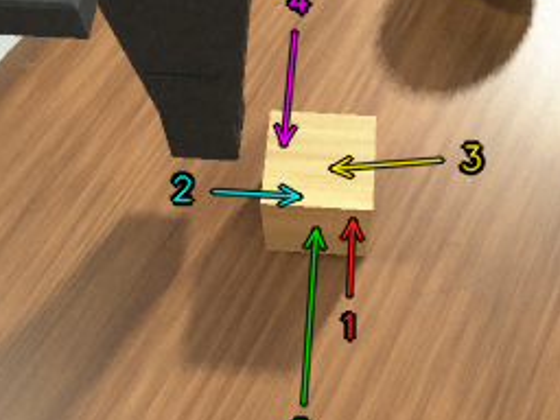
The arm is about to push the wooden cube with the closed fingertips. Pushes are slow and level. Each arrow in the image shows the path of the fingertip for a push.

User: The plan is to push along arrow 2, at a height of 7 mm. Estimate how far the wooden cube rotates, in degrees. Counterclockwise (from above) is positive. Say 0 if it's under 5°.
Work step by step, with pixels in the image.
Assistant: The push goes from (213, 191) to (298, 196).
In the image, it goes mostly right.
The center of mass is at (319, 185). Projected to the push's height, it's at (319, 197).
The push's line passes through the center of mass.
Pushing right, through the center of mass, slides it with almost no turn.
Answer: 0
